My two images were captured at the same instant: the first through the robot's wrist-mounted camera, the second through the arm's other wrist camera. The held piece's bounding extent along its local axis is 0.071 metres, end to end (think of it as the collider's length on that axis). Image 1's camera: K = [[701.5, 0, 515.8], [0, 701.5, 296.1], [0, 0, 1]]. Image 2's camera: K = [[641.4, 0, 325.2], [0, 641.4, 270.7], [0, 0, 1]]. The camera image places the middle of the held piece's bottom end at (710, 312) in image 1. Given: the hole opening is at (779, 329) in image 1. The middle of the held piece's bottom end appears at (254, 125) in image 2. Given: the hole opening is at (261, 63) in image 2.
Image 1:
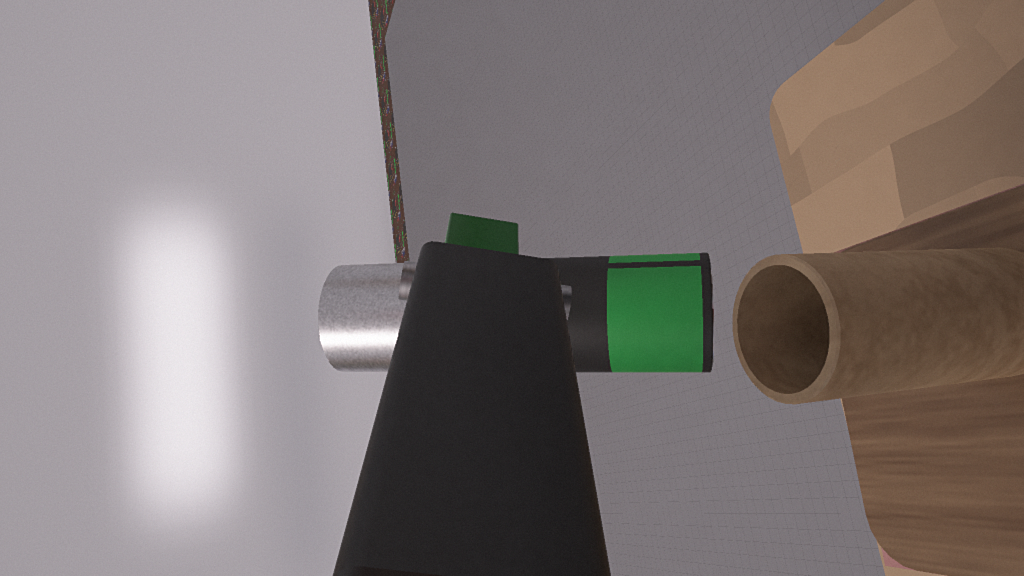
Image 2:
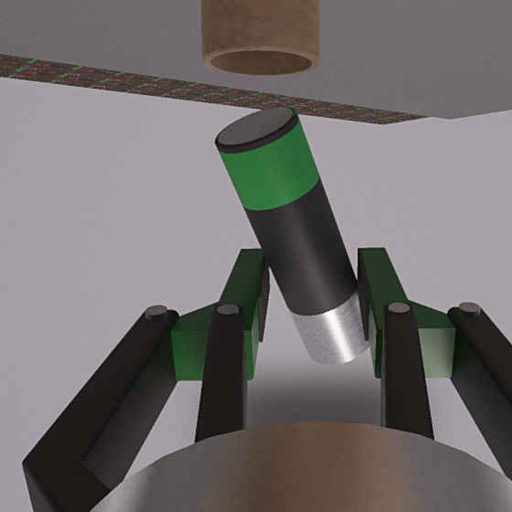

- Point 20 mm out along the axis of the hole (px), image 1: (685, 336)
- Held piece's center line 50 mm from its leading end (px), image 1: (439, 316)
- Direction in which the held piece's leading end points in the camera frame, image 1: [0.98, -0.02, -0.22]
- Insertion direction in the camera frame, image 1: [0.93, -0.05, 0.36]
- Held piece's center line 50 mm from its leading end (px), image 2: (320, 288)
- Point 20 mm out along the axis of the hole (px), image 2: (262, 151)
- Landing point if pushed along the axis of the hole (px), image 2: (254, 67)
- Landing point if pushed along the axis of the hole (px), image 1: (772, 308)

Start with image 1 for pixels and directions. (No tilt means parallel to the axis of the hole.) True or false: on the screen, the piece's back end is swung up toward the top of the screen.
True

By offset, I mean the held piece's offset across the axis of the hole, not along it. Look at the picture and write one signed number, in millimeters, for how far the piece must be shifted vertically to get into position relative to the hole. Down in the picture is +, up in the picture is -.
+3.9 mm

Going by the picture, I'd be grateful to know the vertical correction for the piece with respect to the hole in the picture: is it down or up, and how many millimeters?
Down, 3.9 mm

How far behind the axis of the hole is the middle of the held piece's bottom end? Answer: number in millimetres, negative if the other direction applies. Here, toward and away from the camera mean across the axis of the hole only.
1.4

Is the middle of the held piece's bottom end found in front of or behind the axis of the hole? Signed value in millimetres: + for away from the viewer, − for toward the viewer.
1.4

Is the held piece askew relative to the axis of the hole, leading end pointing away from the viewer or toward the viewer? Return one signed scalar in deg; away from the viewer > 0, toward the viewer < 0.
-34

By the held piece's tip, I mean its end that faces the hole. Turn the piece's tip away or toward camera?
away

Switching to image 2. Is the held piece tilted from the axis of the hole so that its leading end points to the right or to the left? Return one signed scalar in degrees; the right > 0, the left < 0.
-20

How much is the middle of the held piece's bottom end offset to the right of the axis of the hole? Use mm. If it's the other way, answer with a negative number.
-1.8

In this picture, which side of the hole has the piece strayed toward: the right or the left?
It has strayed toward the left.
